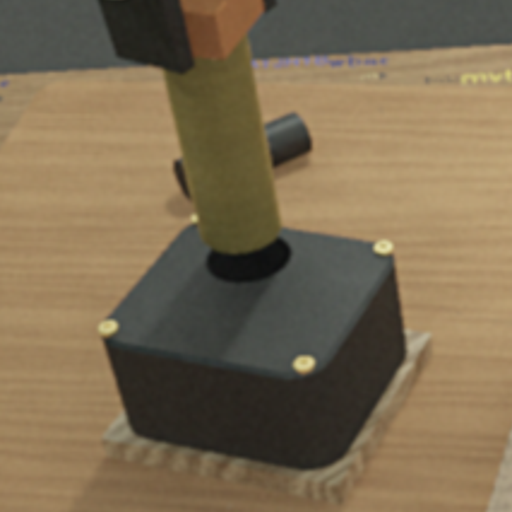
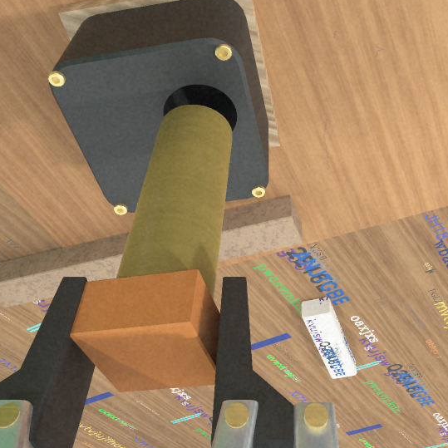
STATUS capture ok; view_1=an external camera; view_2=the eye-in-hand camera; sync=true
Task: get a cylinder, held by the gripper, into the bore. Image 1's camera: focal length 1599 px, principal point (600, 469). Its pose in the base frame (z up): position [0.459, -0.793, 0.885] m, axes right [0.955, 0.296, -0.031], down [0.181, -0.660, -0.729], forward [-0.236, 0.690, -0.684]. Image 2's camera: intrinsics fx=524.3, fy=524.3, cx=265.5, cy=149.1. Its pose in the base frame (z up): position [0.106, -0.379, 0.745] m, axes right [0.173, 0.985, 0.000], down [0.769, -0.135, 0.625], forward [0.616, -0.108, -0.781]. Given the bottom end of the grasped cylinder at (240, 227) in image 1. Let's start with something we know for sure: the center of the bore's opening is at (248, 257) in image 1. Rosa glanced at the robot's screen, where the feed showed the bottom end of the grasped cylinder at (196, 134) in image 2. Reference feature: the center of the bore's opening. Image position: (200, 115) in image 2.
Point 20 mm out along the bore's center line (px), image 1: (237, 205)
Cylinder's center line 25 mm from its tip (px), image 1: (227, 162)
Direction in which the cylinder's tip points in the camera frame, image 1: [0.01, 0.70, 0.71]
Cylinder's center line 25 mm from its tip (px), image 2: (186, 182)
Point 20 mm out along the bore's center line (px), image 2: (194, 148)
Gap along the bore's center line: 11.7 mm
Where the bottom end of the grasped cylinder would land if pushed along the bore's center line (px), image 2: (199, 115)
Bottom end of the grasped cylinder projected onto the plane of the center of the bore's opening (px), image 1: (247, 257)

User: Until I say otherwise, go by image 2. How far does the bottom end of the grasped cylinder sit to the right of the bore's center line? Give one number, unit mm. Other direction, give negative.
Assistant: -0.3

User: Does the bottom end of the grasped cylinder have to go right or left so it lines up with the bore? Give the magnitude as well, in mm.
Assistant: 0.3 mm right

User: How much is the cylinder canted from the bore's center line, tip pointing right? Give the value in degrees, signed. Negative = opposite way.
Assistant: 1

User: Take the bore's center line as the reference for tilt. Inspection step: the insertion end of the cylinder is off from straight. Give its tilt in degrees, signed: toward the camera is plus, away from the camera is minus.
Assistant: 2°

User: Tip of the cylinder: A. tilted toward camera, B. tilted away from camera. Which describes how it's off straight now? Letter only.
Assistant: A

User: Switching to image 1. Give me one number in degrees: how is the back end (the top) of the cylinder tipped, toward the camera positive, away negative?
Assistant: +3°
